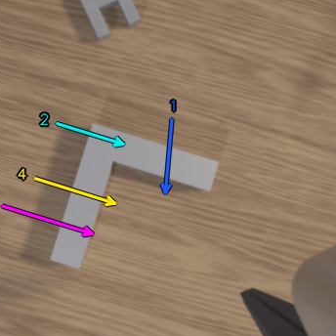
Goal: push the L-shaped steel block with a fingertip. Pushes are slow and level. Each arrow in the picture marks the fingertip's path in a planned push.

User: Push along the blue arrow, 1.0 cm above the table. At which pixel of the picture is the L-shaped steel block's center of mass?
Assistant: (119, 181)

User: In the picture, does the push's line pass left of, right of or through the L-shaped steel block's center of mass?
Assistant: Right of it

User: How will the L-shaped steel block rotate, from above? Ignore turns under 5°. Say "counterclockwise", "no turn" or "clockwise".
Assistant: clockwise
